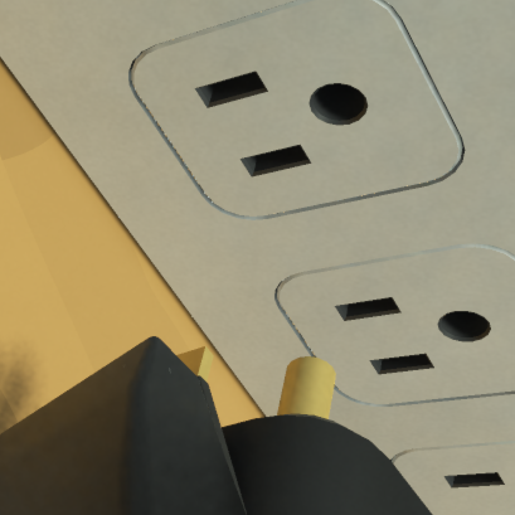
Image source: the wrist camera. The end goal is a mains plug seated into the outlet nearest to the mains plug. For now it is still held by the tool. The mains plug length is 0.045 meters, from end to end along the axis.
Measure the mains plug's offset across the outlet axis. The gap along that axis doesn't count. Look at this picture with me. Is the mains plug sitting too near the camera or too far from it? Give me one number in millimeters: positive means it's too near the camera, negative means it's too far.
+2.3 mm
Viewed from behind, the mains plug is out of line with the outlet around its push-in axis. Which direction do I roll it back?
Clockwise
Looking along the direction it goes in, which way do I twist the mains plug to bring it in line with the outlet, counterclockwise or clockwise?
Twist it 7° clockwise.
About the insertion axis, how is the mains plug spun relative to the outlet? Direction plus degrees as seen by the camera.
CCW 7°
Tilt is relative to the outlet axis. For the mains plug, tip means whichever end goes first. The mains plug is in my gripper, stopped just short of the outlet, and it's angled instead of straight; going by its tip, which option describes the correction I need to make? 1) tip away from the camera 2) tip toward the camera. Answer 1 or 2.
2
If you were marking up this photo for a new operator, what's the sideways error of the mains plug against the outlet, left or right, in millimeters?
Right, 3.0 mm
